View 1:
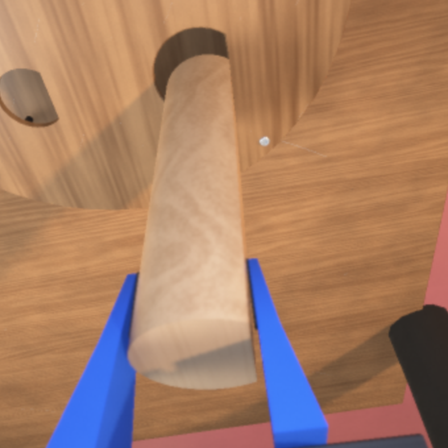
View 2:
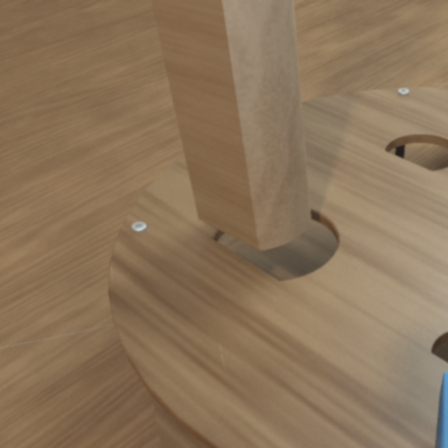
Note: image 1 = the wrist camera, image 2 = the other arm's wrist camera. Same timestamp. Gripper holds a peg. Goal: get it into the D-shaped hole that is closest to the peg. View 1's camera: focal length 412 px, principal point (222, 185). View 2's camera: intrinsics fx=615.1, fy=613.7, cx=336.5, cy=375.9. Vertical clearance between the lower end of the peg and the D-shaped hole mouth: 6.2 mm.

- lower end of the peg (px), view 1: (208, 94)
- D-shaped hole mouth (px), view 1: (200, 75)
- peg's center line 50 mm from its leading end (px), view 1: (208, 159)
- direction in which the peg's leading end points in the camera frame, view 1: [-0.02, -0.69, 0.73]
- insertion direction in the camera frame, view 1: [-0.06, -0.63, 0.78]
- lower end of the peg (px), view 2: (253, 221)
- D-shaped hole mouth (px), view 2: (274, 240)
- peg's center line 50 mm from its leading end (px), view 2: (230, 72)
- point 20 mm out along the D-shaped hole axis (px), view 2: (269, 191)
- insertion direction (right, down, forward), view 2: [0.02, 0.67, 0.74]
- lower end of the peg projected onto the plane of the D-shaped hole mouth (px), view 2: (255, 235)
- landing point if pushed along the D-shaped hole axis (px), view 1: (208, 88)
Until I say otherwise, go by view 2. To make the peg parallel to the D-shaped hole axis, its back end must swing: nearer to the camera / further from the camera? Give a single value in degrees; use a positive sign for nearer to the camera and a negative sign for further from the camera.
5.1
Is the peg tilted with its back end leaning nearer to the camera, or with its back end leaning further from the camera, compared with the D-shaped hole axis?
further
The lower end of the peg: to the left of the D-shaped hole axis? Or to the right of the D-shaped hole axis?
left
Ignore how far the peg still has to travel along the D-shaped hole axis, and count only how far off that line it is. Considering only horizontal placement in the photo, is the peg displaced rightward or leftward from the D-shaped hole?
It's displaced leftward.
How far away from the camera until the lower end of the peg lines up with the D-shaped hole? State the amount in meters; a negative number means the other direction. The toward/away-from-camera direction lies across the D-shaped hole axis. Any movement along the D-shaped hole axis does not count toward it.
-0.0042
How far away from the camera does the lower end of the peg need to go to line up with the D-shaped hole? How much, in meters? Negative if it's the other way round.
-0.0042
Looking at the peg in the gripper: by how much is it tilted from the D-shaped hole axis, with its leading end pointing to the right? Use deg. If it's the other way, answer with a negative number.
0.6
